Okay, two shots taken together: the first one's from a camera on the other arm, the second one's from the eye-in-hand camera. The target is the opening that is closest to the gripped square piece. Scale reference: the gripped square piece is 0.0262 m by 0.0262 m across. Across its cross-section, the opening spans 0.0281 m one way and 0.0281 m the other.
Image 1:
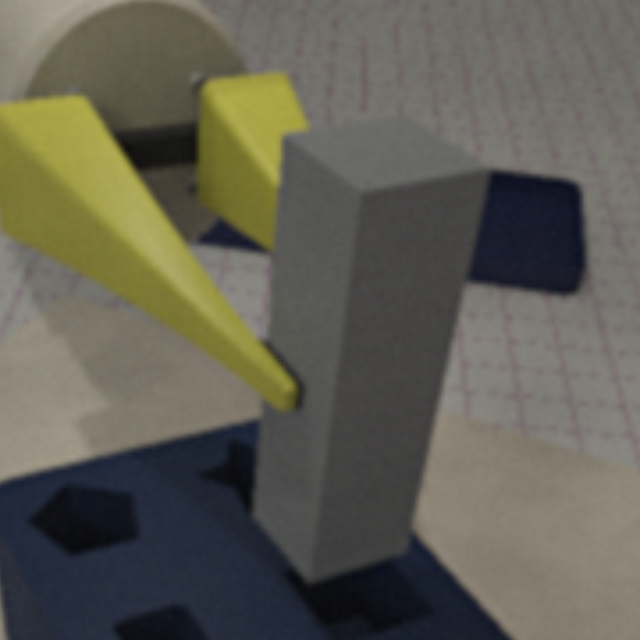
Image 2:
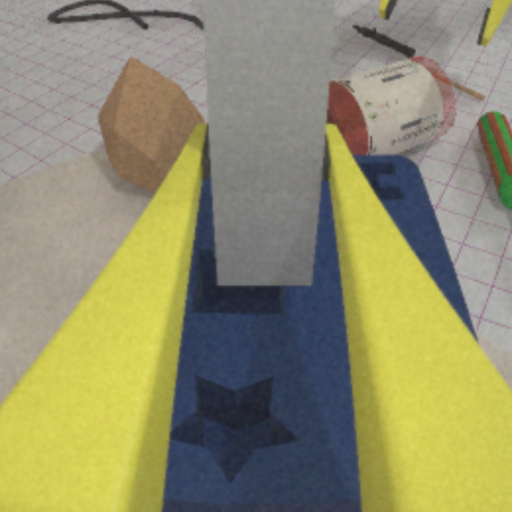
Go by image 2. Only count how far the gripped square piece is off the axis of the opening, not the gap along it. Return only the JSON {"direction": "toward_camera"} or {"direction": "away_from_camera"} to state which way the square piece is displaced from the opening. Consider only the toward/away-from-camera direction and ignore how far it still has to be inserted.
{"direction": "toward_camera"}

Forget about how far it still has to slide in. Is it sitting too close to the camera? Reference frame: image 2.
Yes

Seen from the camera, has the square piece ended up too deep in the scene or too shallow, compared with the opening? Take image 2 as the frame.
Too shallow

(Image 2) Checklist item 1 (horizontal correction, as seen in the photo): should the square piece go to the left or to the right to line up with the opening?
Left
